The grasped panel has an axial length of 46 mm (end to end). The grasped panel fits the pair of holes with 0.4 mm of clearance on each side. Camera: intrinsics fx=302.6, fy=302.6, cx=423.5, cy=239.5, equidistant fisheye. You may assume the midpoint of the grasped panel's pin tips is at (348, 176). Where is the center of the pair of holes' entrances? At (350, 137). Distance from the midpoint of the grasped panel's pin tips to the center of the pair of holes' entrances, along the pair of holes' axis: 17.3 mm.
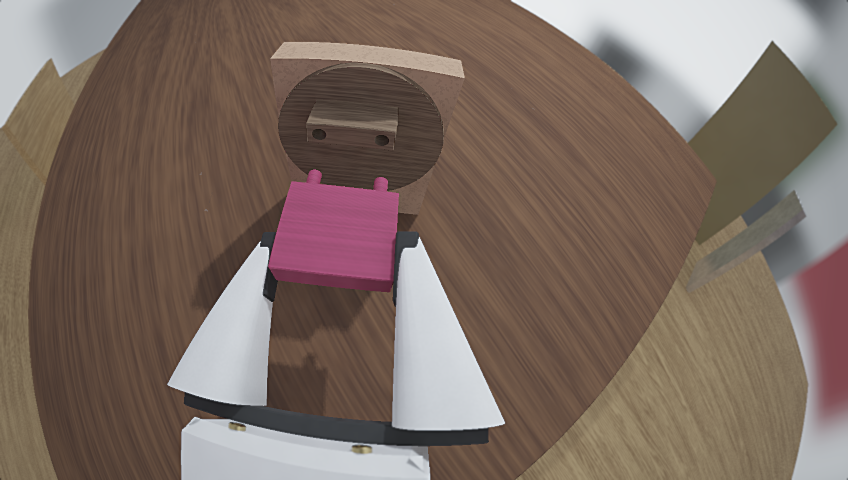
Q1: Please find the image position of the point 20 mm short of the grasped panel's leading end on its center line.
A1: (340, 216)
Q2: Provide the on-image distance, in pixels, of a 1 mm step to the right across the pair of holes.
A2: 2.3
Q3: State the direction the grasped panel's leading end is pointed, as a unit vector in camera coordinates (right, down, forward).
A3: [0.00, -0.87, 0.49]
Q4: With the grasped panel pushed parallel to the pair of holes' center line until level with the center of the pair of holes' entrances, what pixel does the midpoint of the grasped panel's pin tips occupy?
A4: (354, 148)
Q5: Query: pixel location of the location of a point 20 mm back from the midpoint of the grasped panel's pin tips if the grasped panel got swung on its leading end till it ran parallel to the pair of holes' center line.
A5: (340, 216)
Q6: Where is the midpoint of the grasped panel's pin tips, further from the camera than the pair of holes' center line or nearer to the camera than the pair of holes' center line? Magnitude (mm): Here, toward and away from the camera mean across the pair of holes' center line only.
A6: Further, 6 mm
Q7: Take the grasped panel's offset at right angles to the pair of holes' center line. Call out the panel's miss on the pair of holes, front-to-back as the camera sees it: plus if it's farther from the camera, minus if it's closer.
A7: +6 mm
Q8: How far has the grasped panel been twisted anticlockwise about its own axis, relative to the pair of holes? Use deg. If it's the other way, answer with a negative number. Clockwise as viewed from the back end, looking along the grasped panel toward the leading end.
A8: -1
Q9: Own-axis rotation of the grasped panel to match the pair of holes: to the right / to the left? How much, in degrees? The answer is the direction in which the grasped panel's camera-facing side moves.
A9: Left, 1°
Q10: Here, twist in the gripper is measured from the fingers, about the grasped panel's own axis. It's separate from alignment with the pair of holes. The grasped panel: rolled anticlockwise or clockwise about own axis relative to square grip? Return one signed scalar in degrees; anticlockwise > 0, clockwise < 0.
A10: -13
